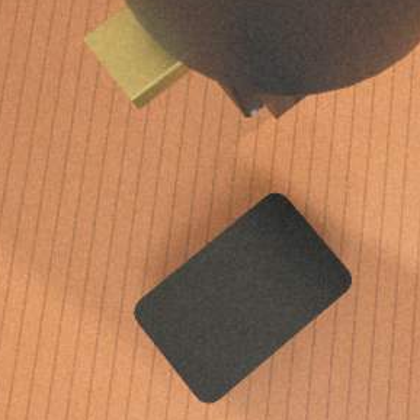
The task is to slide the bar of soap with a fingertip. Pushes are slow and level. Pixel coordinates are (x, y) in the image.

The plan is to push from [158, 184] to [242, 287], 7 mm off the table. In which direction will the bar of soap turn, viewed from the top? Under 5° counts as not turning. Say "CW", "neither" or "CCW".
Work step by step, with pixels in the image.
In the image, it goes mostly down.
The center of mass is at [245, 294].
The push's line passes through the center of mass.
Pushing down, through the center of mass, slides it with almost no turn.
Answer: neither
